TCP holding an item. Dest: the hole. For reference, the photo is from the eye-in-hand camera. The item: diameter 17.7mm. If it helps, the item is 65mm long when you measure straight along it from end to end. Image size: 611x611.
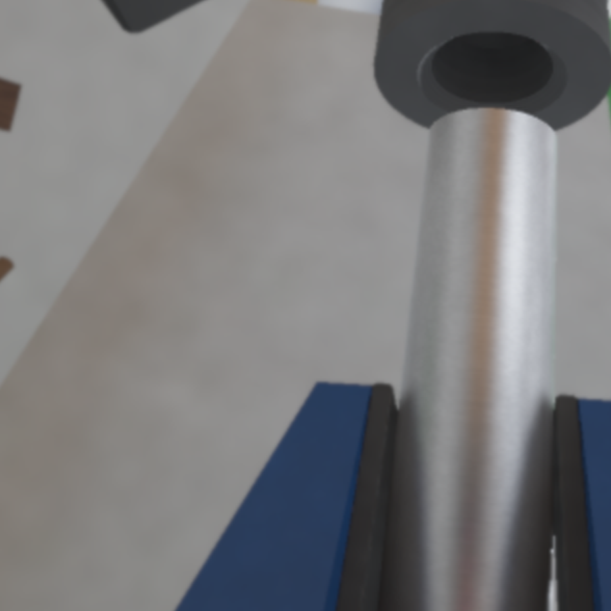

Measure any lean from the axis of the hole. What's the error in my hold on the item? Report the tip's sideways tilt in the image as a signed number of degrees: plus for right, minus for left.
2°
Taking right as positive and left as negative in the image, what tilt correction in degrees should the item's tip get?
-2°
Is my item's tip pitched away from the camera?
No.
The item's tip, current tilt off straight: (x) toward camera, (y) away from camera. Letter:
x
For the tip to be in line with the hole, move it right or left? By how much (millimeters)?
0.3 mm left
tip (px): (491, 139)
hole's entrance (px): (491, 80)
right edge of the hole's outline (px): (553, 81)
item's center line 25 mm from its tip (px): (480, 323)
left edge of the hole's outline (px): (430, 79)
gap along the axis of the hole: 10.8 mm
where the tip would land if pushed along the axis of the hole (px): (493, 77)
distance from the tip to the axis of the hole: 0.9 mm
